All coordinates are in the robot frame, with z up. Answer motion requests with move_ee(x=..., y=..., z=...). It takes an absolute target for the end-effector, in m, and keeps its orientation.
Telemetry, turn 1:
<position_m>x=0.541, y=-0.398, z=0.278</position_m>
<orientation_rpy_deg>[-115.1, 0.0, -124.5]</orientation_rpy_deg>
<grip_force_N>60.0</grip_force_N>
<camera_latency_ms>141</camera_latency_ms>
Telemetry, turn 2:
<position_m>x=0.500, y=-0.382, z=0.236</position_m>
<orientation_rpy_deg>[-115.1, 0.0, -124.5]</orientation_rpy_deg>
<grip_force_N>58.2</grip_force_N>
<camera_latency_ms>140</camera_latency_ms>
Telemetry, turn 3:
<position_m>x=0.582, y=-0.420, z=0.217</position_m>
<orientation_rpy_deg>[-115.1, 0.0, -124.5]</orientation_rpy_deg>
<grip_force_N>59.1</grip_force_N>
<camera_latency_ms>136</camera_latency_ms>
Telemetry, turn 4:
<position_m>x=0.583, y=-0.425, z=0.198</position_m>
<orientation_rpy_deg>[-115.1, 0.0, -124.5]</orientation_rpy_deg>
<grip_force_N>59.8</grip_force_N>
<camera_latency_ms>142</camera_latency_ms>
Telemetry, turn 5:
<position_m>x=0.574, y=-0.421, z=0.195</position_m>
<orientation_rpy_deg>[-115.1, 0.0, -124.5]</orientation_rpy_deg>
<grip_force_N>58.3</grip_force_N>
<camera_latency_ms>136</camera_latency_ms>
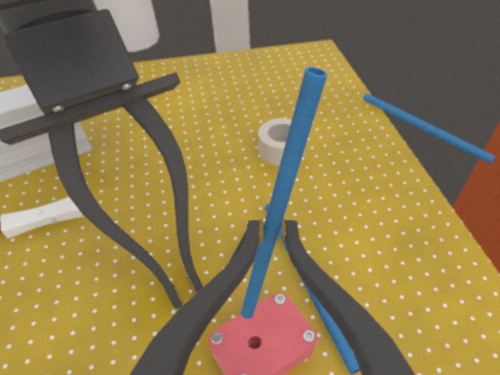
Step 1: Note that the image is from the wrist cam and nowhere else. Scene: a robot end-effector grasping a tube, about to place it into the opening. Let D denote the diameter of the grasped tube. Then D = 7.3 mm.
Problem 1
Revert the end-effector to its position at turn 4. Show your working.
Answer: Now at x=0.574, y=-0.421, z=0.195
Move by x=0.009, y=-0.004, z=0.003
x: 0.574 + 0.009 = 0.583
y: -0.421 - 0.004 = -0.425
z: 0.195 + 0.003 = 0.198
Final answer: move_ee(x=0.583, y=-0.425, z=0.198)
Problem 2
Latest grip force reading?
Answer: 58.3 N
